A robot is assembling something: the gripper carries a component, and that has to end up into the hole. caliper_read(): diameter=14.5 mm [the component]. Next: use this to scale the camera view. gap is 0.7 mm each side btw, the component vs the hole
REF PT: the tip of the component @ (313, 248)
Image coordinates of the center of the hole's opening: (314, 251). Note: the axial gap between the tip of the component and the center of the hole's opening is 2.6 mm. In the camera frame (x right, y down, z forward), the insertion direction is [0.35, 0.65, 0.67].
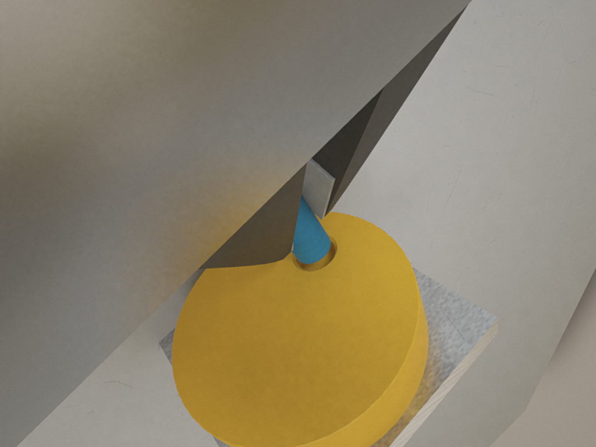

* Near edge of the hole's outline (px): (321, 265)
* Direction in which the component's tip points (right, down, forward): [0.43, 0.60, 0.67]
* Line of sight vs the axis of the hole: 43°
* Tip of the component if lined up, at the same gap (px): (312, 247)
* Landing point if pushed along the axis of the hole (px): (315, 252)
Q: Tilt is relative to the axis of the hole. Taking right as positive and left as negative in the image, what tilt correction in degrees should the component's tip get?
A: -5°
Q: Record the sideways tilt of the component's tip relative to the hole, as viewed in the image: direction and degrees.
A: Right, 5°
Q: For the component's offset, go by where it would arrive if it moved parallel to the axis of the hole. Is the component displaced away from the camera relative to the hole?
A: No
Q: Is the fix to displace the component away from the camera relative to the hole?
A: Yes
